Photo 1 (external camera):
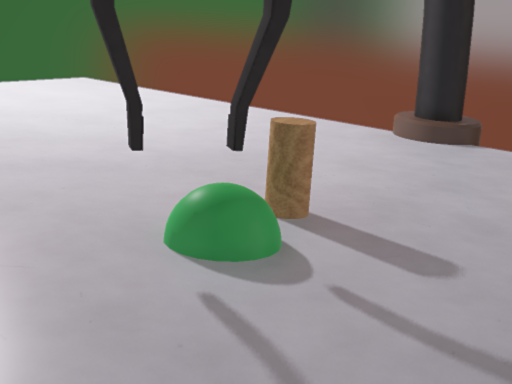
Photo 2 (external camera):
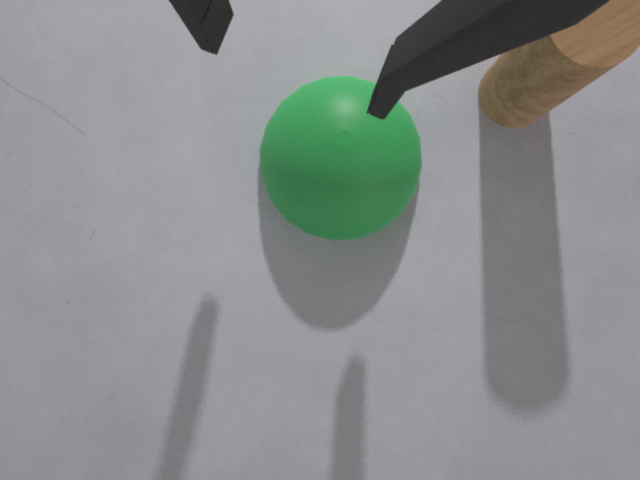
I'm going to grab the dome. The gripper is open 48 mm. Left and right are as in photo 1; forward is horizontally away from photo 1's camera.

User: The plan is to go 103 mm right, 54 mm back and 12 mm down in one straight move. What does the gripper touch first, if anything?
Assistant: Nothing
